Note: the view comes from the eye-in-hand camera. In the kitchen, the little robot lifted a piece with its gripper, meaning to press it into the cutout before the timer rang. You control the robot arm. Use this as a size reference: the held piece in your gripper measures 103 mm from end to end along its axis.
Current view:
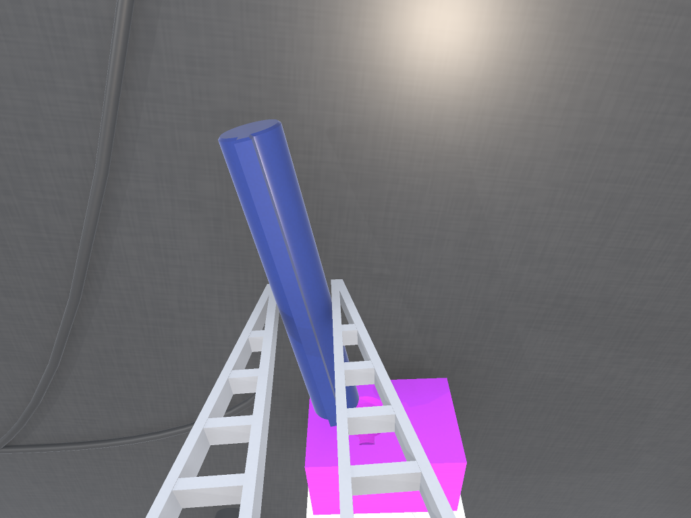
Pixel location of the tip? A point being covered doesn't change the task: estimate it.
(336, 402)
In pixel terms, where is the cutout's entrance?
(365, 416)
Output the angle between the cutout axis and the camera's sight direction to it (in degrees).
35
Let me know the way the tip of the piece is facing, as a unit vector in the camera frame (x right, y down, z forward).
[0.22, 0.85, 0.47]
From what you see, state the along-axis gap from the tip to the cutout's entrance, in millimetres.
9.5
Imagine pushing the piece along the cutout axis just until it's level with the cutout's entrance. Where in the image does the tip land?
(338, 417)
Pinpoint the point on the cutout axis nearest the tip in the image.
(365, 400)
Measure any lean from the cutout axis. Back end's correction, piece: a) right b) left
a
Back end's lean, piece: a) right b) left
b
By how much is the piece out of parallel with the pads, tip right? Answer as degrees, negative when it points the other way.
10
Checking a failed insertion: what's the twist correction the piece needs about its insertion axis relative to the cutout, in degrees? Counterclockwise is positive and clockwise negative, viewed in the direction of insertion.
-3°
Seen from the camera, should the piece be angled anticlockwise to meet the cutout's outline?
No
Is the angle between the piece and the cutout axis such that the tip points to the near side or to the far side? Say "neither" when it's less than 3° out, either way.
near side
